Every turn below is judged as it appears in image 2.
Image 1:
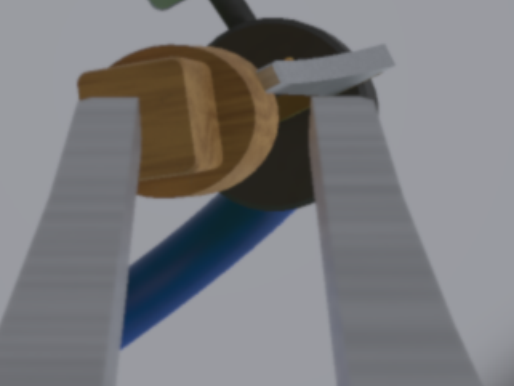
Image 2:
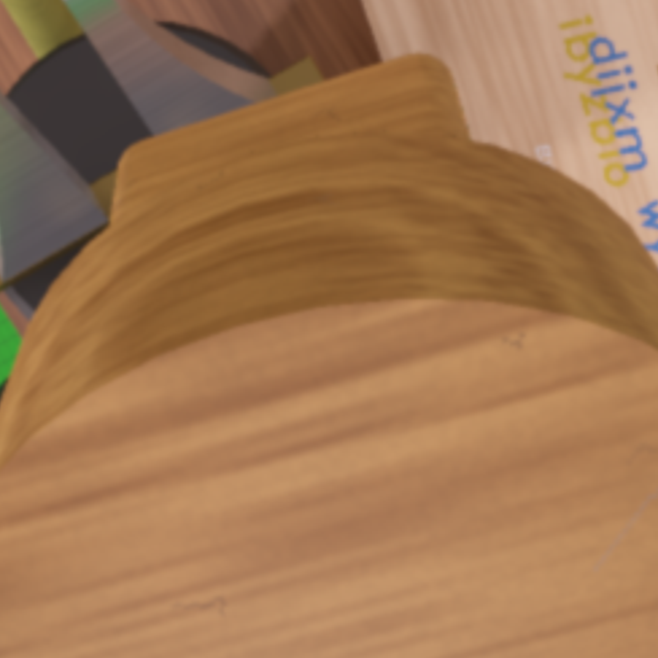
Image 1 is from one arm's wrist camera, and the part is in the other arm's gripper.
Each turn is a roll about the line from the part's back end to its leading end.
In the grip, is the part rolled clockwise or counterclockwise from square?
Counterclockwise
